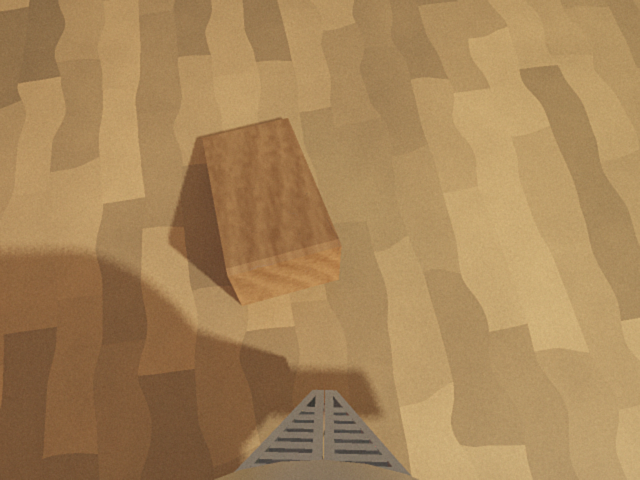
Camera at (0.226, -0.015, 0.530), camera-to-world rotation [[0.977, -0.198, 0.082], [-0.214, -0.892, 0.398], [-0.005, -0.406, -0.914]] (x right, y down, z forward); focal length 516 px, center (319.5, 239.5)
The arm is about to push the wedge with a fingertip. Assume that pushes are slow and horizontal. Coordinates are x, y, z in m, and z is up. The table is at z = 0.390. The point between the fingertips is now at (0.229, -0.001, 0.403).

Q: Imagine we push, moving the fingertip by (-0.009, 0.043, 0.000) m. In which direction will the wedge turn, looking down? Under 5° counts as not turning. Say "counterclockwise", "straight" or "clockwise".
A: clockwise

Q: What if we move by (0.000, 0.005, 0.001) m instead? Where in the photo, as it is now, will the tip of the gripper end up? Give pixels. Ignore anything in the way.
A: (320, 380)
